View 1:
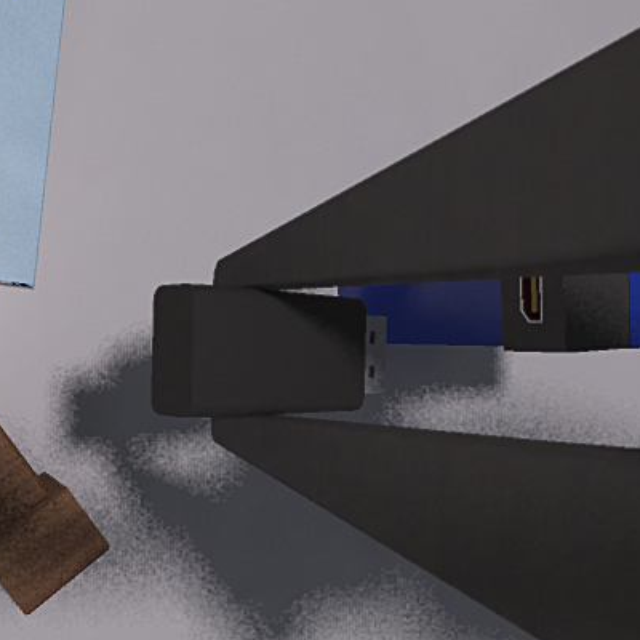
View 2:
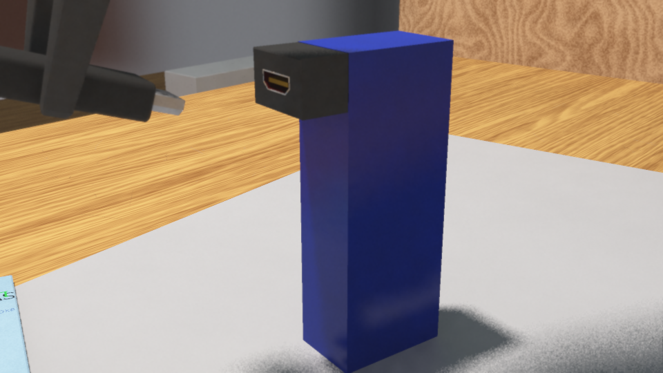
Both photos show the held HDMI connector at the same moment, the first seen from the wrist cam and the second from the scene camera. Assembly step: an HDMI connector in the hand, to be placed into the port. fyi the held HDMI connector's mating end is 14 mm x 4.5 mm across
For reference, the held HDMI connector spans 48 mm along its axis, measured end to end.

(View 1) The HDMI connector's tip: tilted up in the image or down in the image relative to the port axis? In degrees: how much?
down, 4°
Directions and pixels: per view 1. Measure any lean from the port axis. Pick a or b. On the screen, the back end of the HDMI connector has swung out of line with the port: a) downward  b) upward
b
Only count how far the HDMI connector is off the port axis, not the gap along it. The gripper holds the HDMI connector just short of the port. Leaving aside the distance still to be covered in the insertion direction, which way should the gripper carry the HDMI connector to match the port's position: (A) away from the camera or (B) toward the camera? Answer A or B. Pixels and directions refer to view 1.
A
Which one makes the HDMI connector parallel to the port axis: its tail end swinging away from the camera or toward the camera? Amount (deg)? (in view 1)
away, 18°
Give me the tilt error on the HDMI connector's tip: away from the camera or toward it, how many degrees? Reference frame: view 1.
Away from the camera, 18°
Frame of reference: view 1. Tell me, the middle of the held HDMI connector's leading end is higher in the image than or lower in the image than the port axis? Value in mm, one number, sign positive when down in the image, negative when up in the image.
+12
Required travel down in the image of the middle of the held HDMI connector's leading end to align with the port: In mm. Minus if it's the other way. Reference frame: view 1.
-12
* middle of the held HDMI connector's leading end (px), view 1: (377, 354)
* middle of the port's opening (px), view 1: (530, 284)
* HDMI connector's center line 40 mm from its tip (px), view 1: (212, 351)
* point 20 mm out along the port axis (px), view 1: (452, 287)
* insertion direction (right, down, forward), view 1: [0.91, -0.06, 0.41]
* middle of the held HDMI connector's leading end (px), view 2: (174, 103)
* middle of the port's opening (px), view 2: (276, 82)
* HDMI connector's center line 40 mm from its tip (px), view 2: (13, 73)
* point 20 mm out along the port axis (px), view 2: (217, 90)
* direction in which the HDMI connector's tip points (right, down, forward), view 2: [0.82, 0.11, 0.56]
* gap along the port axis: 39 mm
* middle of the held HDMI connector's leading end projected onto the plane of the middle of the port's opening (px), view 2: (297, 86)
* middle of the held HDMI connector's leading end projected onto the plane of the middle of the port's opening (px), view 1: (536, 343)
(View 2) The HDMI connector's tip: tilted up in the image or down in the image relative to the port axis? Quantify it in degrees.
down, 18°
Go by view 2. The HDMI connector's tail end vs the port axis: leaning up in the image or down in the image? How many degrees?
up, 18°
